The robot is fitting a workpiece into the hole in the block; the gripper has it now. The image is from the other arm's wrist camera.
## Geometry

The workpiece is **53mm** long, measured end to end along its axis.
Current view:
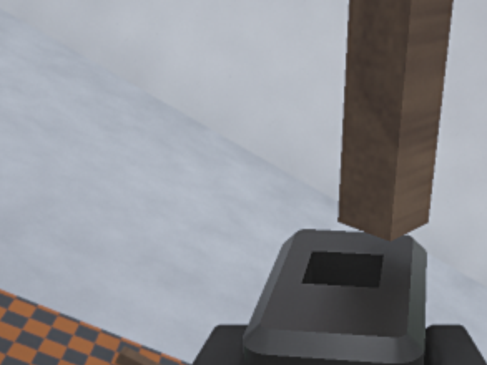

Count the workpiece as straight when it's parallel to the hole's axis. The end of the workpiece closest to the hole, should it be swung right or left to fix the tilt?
It should be swung right.

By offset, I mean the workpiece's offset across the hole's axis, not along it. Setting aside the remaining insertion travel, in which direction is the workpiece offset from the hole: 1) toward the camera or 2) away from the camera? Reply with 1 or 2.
2

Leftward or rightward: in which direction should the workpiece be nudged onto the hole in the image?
Leftward

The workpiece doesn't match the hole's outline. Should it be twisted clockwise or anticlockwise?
anticlockwise

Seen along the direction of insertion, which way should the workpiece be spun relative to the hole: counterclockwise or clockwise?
It should be spun counterclockwise.
